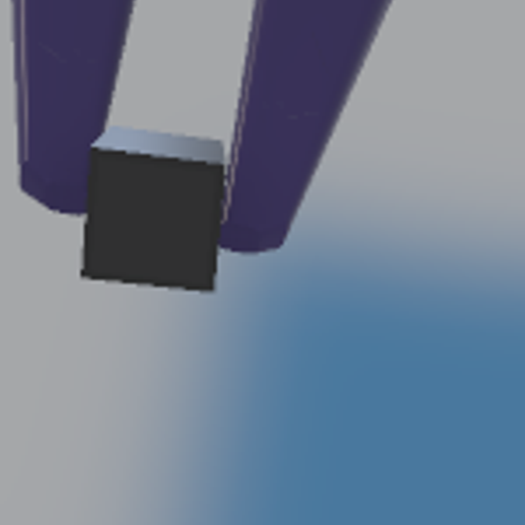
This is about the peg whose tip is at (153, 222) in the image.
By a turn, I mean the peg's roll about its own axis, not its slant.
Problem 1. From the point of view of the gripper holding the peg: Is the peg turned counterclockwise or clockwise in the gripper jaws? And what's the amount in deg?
6° clockwise
